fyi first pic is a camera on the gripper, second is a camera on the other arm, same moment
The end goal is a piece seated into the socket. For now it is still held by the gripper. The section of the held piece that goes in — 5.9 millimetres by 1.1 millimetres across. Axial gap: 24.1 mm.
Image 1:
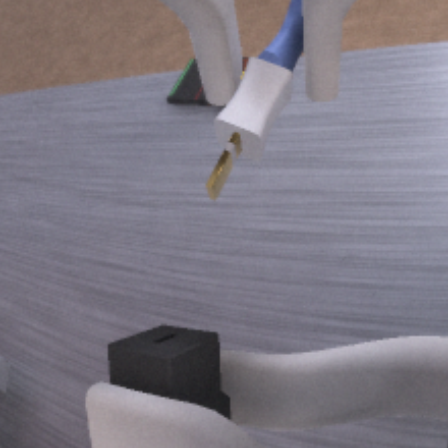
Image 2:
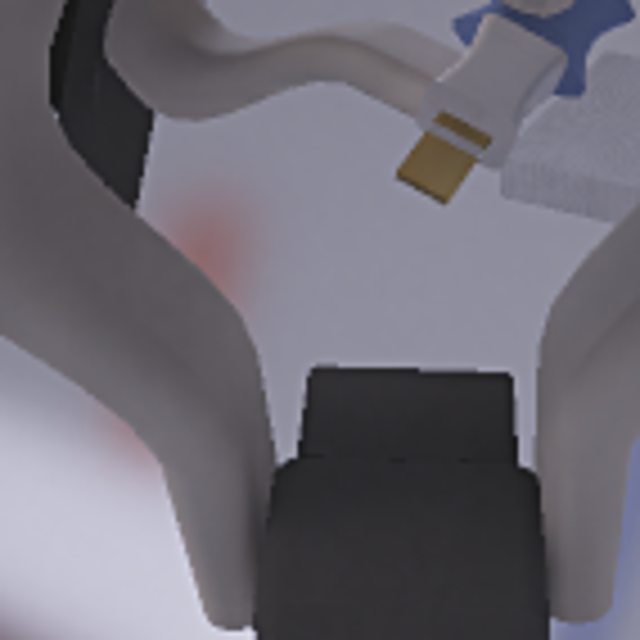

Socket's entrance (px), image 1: [165, 338]
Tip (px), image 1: [210, 193]
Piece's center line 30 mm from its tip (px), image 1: [286, 50]
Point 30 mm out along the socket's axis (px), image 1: [164, 156]
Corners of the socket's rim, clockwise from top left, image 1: [151, 341], [172, 333], [178, 335], [158, 343]
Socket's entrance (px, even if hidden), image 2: [409, 420]
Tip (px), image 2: [421, 188]
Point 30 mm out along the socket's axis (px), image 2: [417, 229]
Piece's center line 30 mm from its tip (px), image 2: [544, 22]
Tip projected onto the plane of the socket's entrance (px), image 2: [414, 341]
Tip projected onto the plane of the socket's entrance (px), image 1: [212, 345]
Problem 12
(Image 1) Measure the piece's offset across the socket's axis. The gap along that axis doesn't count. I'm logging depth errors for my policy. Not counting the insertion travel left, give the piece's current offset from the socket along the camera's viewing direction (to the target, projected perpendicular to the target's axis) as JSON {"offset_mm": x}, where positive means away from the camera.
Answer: {"offset_mm": -4}
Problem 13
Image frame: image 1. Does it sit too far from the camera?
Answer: No.
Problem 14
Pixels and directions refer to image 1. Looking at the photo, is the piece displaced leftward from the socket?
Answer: No
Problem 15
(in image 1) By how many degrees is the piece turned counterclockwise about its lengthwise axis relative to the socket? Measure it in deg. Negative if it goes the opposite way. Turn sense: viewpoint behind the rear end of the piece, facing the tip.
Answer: +16
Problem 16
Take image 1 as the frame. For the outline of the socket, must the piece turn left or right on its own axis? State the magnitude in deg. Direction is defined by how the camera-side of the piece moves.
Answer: Left, 16°
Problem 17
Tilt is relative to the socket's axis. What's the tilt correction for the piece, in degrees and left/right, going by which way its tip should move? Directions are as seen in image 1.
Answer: 26° right
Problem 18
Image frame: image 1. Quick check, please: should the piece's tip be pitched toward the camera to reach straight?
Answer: No
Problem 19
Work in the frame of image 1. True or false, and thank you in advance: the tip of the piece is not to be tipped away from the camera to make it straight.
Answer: False
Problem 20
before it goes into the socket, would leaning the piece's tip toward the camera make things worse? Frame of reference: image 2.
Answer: no
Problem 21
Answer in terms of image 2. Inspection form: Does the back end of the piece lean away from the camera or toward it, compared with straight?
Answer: The back end leans 17° toward the camera.
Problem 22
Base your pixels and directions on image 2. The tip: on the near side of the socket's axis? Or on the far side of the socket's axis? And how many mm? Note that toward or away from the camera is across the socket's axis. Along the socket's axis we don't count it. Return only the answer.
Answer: Near side, 8 mm
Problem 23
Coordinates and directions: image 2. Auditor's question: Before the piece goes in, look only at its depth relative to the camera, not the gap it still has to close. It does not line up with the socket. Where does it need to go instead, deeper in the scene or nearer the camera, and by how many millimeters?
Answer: Deeper in the scene, 8 mm
